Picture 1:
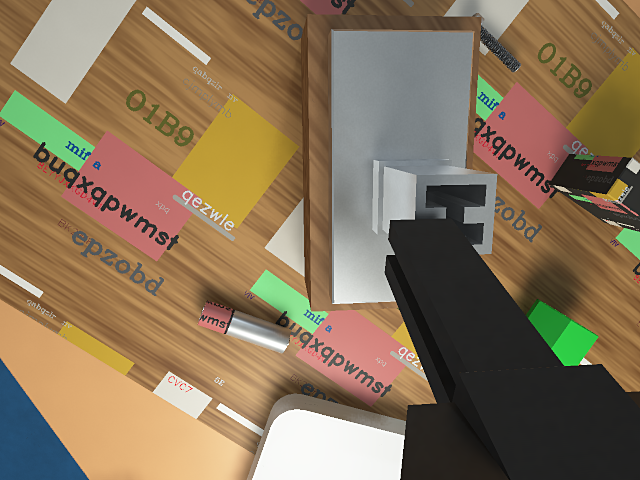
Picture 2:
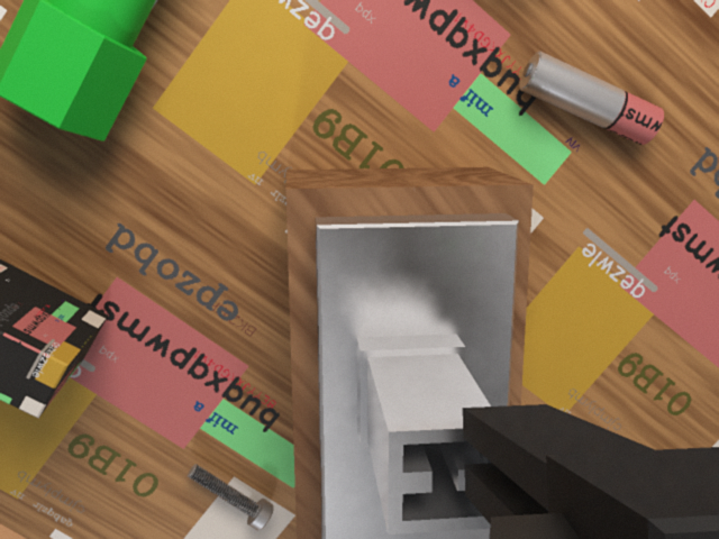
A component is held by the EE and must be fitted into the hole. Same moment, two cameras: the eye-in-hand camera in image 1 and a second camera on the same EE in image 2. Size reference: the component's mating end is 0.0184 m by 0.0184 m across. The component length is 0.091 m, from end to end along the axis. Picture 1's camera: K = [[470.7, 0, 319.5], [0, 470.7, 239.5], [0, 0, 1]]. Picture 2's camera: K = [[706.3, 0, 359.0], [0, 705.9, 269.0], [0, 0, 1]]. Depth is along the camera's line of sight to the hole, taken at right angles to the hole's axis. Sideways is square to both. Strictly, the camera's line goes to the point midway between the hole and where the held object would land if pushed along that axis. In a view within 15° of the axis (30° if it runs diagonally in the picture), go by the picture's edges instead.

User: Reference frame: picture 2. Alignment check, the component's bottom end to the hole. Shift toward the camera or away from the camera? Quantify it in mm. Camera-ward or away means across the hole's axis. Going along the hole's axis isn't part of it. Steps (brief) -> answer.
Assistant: Picture 2: tip at (506, 449), hole at (444, 481)
Picture 1: tip at (417, 246), hole at (455, 215)
Let g be the gap along the axis, d the offset away from picture 2's camera, and s the offset to the right in picture 2
s ≈ 15.0 mm
In picture 2 it looks -1.5 mm out along the axis: 0.55 g + 0.83 d - 0.07 s = -1.5
In picture 1 it looks -6.1 mm out along the axis: 0.39 g - 0.69 d - 0.6 s = -6.1
Solving: g = 3.0 mm, d = -2.5 mm
So: Away, 2.5 mm
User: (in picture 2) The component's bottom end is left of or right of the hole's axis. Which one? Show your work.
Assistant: Tip at (506, 449), hole at (444, 481)
Gap along the axis ≈ 3.0 mm
Pushed straight in, it lands at (502, 442)
Its miss has a component of 68.4 px right
Scale that way ≈ 4.57 px/mm
Offset = 68.4 / 4.57 = 15.0 mm
So: Right
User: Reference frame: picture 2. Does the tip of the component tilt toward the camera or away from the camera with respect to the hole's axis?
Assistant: Away
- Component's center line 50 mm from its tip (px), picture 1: (483, 365)
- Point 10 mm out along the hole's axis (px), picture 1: (468, 221)
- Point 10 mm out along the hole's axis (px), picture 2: (455, 507)
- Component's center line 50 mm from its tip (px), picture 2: (604, 520)
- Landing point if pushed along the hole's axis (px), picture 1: (414, 244)
